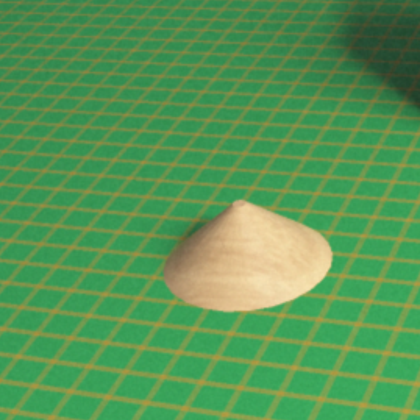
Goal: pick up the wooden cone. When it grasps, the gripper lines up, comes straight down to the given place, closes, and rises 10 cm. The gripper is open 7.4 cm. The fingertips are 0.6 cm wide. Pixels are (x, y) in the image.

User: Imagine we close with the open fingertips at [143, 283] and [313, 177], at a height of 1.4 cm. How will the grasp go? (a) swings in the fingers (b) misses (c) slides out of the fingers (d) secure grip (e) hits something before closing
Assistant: c
